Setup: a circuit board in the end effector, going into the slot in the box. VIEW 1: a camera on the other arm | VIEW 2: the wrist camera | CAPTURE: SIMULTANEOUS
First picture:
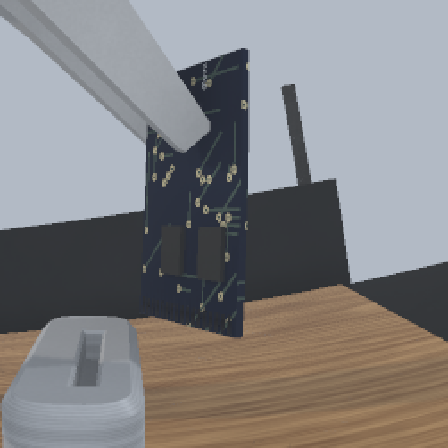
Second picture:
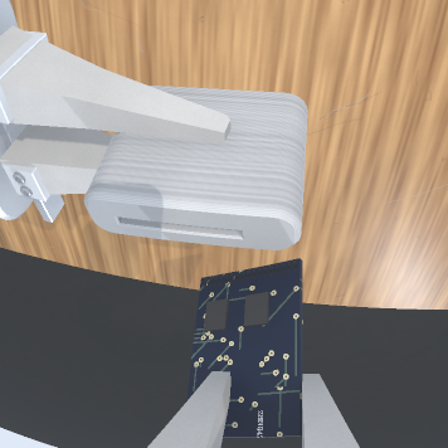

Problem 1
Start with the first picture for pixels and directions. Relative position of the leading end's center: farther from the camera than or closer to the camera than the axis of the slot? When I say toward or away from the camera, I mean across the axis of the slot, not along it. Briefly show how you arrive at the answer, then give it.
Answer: The first picture: leading end at [185, 324], slot at [89, 353]
The second picture: leading end at [249, 269], slot at [177, 228]
Let g be the gap along the axis, d the offset away from the first picture's camera, and s the offset to the right in the first picture
s ≈ 17.6 mm
In the first picture it looks 5.6 mm out along the axis: 0.97 g + 0.25 d - 0.02 s = 5.6
In the second picture it looks 25.1 mm across the axis (right is positive): 0.96 d + 0.27 s = 25.1
Solving: g = 0.7 mm, d = 21.2 mm
So: farther
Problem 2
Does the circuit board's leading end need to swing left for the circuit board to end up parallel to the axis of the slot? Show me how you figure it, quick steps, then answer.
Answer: Leading end at [185, 324]
50 mm back along its center line: [193, 81]
If it were straight, that would be at [184, 78]
The difference has a component of 9.8 px right
At about 4.84 px/mm, that's 9.8 / 4.84 = 2.0 mm
Its rear end leans asin(2.0 / 50) = 2° that way, so its leading end points left
So: no
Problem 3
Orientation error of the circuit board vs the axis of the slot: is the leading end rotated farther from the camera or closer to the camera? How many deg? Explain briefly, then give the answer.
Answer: Leading end at [185, 324]
50 mm back along its center line: [193, 81]
If it were straight, that would be at [184, 78]
The difference has a component of 2.4 px farther from the camera
At about 0.88 px/mm, that's 2.4 / 0.88 = 2.7 mm
Its rear end leans asin(2.7 / 50) = 3° that way, so its leading end points closer to the camera
So: closer, 3°
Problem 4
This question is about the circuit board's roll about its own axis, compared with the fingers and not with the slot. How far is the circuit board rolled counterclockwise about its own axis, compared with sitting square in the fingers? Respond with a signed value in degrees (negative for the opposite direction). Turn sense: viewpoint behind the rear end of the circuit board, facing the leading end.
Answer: 25
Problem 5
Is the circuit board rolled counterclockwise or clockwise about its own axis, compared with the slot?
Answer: counterclockwise
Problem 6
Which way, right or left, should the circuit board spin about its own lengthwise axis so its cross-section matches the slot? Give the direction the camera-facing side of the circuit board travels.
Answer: left
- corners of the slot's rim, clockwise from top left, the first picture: [85, 330], [102, 330], [95, 385], [71, 384]
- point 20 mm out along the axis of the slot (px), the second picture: [161, 288]
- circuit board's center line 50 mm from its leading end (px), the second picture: [239, 426]
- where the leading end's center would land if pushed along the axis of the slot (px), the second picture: [249, 267]
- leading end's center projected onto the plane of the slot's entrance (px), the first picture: [185, 328]
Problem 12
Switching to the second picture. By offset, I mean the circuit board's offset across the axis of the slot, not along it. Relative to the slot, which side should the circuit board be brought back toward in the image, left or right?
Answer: Left
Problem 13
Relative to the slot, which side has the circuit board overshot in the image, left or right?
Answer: Right
